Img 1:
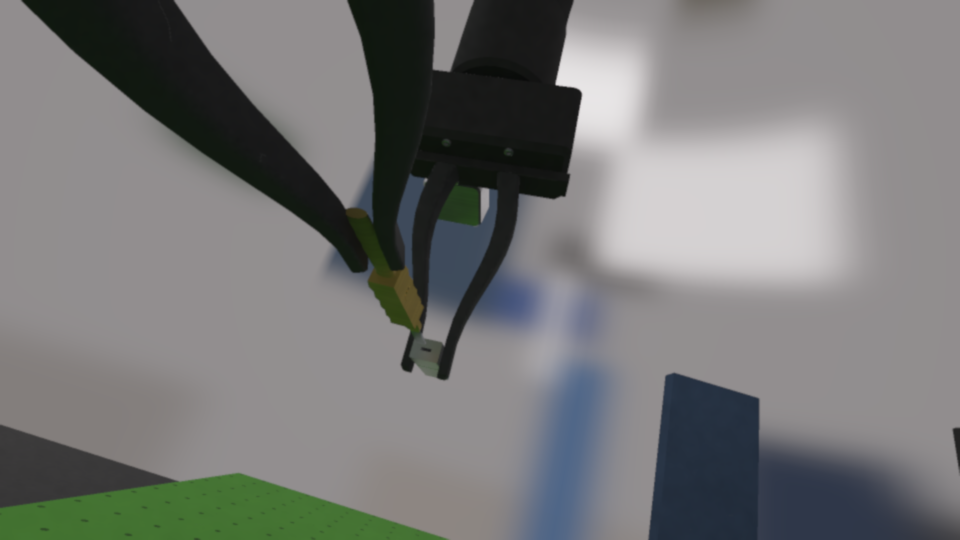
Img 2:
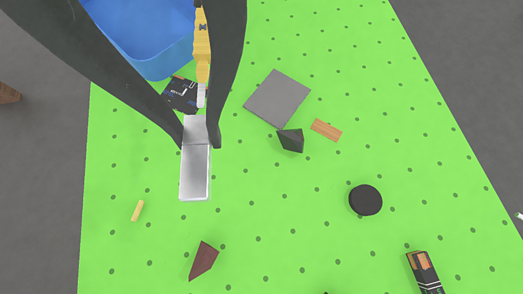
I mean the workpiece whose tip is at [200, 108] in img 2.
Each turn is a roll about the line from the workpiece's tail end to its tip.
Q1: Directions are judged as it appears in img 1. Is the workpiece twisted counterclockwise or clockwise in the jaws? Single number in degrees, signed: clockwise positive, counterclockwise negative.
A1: 21
